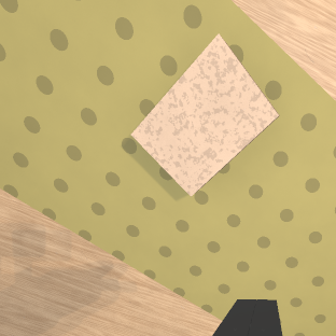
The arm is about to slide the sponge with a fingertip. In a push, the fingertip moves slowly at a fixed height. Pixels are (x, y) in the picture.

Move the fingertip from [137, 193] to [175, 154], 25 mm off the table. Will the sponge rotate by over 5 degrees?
No.
